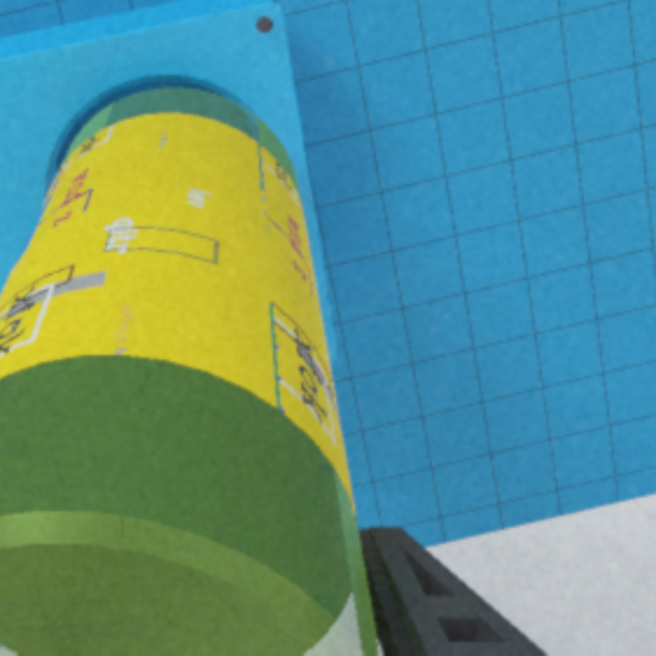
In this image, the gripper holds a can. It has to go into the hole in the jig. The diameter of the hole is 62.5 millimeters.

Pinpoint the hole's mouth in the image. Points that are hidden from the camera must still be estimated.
(164, 191)
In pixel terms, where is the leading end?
(177, 197)
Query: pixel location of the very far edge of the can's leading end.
(204, 290)
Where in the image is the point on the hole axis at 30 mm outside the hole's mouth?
(175, 234)
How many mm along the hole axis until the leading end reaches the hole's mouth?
15 mm
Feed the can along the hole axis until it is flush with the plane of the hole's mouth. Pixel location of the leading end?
(172, 177)
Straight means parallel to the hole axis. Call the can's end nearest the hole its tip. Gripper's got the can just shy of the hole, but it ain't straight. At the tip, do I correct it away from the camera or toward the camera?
Away
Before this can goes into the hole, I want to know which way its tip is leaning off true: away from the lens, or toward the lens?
Toward the lens
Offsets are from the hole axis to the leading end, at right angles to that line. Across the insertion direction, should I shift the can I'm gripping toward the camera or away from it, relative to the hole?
I should shift it away from the camera.
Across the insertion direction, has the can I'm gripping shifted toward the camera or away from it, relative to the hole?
It has shifted toward the camera.
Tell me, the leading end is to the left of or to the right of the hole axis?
Right
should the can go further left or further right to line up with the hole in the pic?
further left
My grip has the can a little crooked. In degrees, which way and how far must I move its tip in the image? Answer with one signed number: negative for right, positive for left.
11°
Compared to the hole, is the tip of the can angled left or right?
Right.
